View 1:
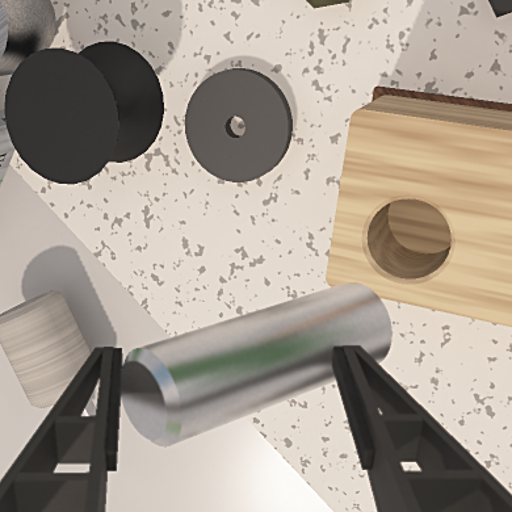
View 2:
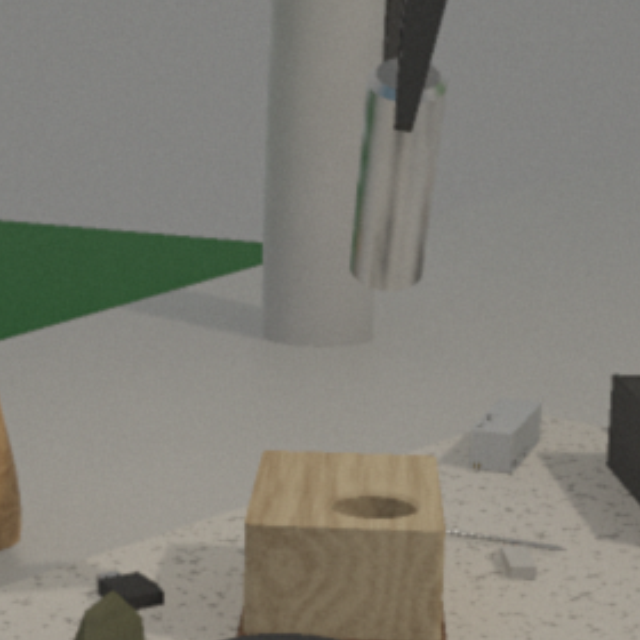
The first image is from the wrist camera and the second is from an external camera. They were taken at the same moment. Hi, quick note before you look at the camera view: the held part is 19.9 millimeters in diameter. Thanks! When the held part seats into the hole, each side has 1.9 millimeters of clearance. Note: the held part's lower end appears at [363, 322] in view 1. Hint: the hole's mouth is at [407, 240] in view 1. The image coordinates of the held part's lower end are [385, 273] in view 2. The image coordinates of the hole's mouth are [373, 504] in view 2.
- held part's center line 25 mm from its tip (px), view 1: [282, 351]
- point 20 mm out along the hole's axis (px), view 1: [391, 260]
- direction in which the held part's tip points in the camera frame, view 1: [0.81, -0.26, 0.52]
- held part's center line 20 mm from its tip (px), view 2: [392, 213]
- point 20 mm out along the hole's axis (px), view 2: [376, 434]
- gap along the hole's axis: 63.8 mm
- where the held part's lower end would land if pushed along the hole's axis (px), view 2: [378, 500]
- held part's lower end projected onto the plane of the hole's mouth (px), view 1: [419, 247]

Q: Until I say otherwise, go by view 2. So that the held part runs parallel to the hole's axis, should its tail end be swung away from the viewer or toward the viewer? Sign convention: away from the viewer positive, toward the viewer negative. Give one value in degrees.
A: 28.1

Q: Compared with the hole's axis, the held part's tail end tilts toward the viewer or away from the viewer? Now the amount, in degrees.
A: 28.1° toward

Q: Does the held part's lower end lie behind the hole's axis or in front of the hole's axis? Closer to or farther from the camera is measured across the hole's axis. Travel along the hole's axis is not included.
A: behind

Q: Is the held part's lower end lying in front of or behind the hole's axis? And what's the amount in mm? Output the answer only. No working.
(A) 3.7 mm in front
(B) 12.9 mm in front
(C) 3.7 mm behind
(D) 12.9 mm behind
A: C

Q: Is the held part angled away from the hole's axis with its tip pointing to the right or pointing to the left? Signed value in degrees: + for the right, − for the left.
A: -3.6

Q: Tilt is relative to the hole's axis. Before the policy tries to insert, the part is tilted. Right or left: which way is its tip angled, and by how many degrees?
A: Left, 3.6 degrees
